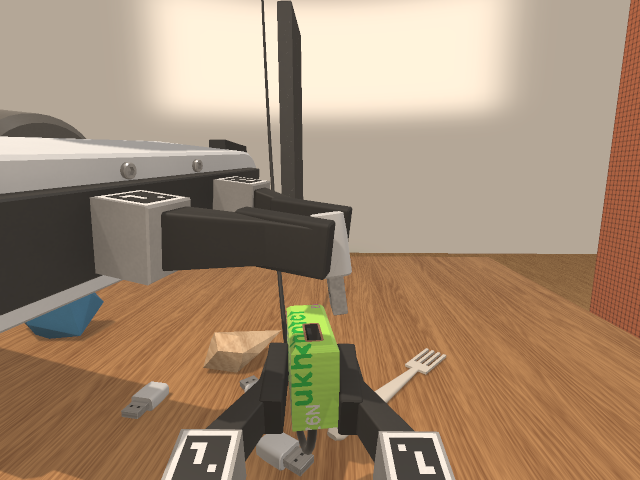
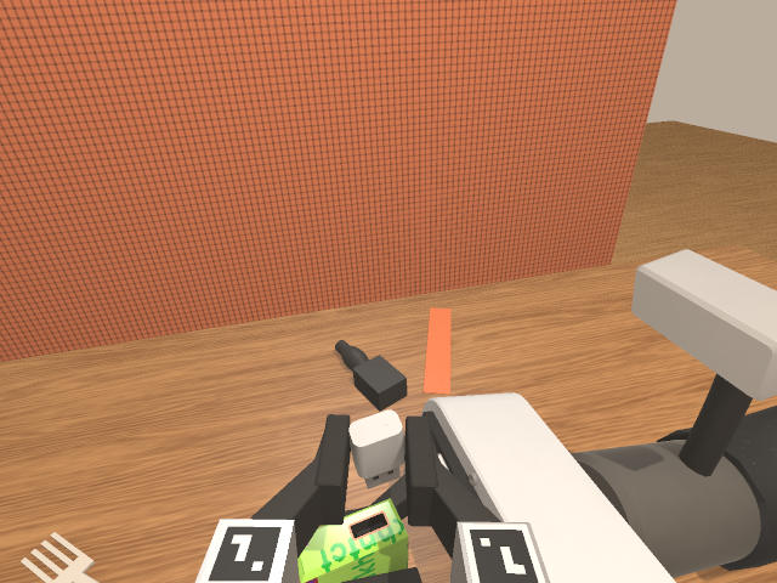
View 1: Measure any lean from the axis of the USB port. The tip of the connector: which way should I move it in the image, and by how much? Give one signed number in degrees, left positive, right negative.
8°

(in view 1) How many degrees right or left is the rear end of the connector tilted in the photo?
8° left.

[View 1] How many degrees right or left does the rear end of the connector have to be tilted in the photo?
8° right.

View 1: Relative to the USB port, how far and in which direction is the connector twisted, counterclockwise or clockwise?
It's twisted 4° clockwise.

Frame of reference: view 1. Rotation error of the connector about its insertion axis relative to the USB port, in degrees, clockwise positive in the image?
+4

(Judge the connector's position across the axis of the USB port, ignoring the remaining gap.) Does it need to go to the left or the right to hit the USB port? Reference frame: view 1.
left

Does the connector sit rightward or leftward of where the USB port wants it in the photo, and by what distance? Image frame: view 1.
Rightward, 9 mm

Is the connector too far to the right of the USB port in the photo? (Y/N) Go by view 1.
Y

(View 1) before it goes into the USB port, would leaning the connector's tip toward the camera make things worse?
yes

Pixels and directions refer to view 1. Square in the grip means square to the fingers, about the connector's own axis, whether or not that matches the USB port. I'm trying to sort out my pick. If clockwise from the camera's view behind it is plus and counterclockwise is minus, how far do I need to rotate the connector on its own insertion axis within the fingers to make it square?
20°

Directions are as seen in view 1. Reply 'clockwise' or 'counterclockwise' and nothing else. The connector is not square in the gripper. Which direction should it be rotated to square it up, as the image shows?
clockwise

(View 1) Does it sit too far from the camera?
No.

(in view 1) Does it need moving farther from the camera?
Yes.

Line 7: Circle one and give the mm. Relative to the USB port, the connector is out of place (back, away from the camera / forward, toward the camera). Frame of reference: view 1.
Forward, toward the camera, 7 mm
